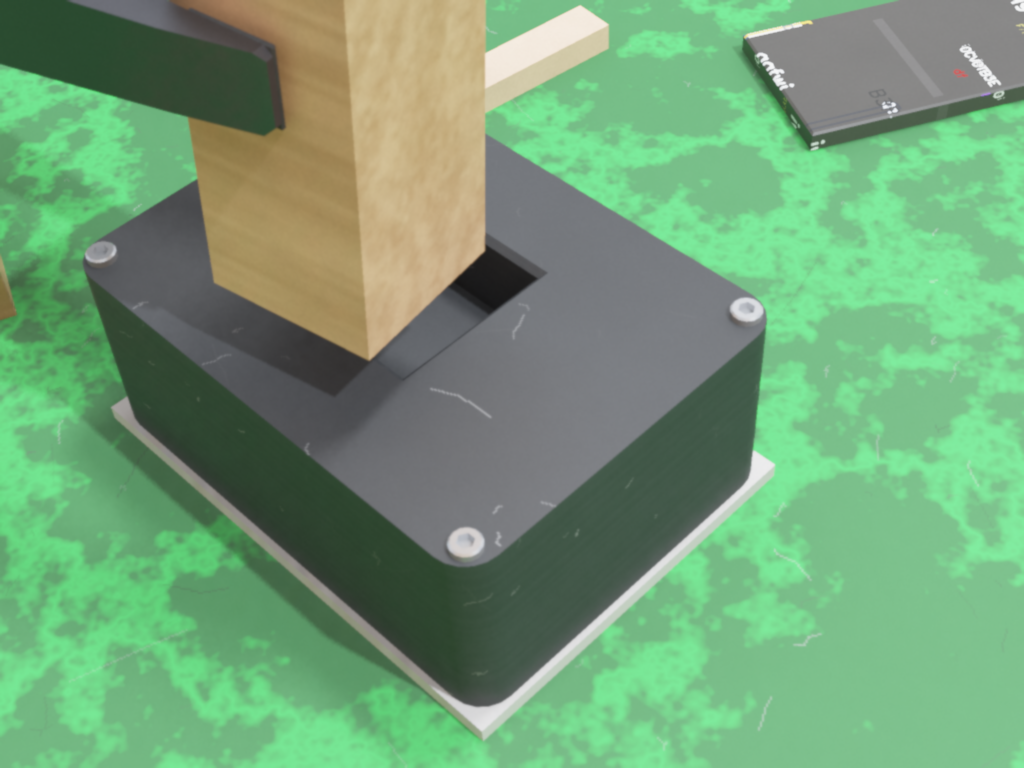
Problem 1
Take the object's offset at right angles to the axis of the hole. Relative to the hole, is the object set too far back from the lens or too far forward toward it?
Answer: Too far forward toward the lens, 11.4 mm.
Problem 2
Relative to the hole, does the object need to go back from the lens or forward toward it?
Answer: Back from the lens, 11.4 mm.
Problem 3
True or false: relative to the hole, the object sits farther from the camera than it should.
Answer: False
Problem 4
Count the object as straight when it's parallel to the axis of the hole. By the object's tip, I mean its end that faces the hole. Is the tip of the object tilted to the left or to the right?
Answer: The tip is tilted to the left.
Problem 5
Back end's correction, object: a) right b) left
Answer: b
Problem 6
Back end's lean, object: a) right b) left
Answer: a
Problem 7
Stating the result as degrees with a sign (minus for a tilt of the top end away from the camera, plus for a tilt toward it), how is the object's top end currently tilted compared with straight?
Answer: -1.7°
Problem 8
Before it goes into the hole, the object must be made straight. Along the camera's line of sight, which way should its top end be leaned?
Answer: Toward the camera
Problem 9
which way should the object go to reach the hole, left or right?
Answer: right
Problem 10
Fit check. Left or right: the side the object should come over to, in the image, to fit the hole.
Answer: Right
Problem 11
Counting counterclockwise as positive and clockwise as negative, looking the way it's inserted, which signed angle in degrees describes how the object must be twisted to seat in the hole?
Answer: -11.1°
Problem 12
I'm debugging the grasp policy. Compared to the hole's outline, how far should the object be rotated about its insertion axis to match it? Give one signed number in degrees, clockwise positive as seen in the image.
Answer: 11.1°
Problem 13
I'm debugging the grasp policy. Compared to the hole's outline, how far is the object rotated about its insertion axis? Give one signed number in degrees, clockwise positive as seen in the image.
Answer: -11.1°
